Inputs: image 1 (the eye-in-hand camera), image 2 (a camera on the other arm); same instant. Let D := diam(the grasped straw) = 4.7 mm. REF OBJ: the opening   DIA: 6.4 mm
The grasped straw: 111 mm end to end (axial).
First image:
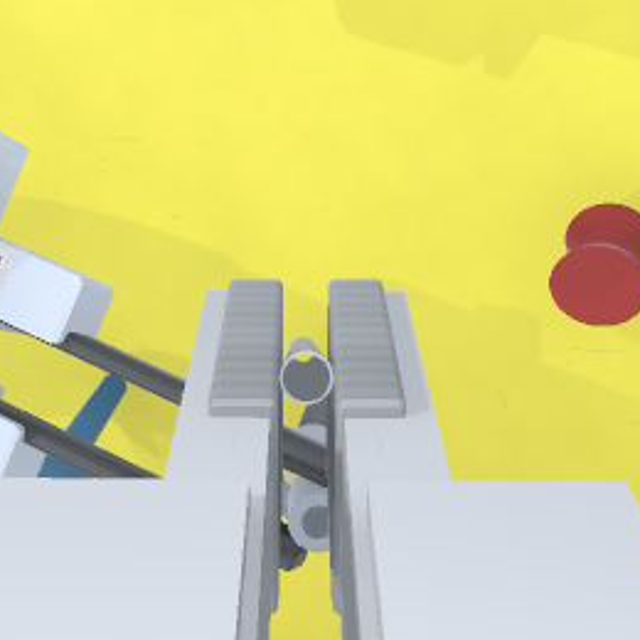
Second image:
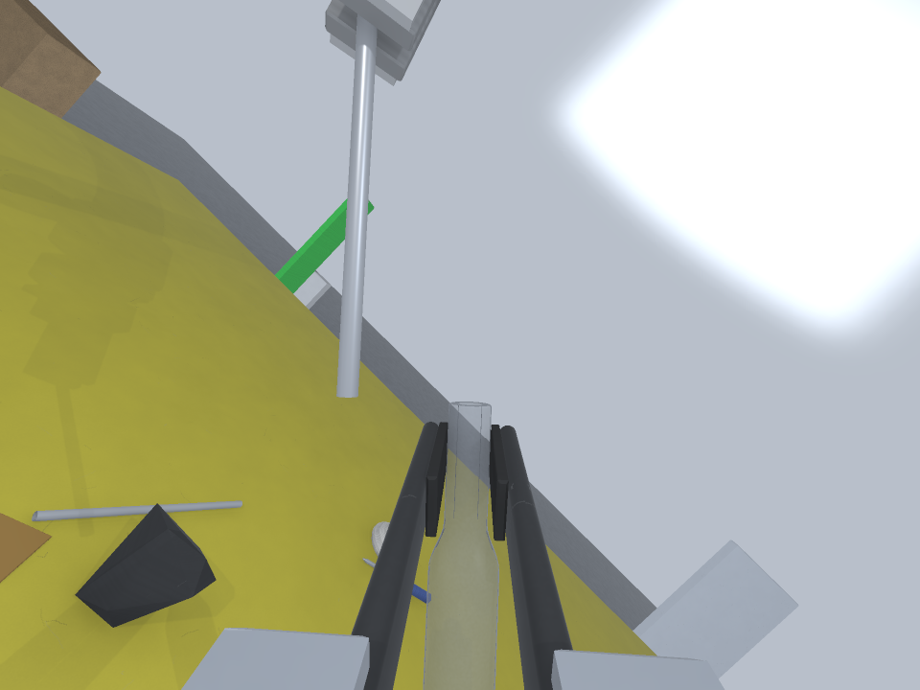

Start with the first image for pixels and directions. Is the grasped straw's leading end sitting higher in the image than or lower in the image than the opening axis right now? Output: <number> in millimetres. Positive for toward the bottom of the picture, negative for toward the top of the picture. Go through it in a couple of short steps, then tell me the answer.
Tip at [302, 350], opening at [318, 522]
Gap along the axis ≈ 2.3 mm
Pushed straight in, it lands at [302, 349]
Its miss has a component of 172.4 px toward the top of the picture
Scale that way ≈ 5.39 px/mm
Offset = 172.4 / 5.39 = 32.0 mm
Answer: -32.0
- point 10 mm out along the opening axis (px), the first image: [319, 531]
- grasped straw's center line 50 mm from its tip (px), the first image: [303, 358]
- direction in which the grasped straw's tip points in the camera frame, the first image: [0.02, -0.08, 1.00]
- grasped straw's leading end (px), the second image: [347, 396]
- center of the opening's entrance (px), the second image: [470, 403]
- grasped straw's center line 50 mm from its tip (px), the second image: [358, 181]
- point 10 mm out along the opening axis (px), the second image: [471, 366]
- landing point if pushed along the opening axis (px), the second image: [346, 406]
